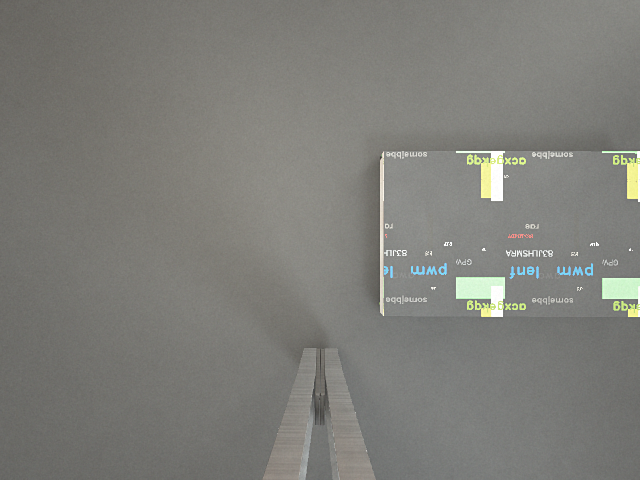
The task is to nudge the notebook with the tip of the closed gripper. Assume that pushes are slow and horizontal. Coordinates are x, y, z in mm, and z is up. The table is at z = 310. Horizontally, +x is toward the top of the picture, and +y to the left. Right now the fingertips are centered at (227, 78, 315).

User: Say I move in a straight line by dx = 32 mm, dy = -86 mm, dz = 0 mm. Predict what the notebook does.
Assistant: It slides along with almost no turn.

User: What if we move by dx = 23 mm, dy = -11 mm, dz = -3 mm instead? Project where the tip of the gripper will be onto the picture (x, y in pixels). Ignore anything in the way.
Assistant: (341, 315)

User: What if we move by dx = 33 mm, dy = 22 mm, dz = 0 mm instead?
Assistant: (278, 297)
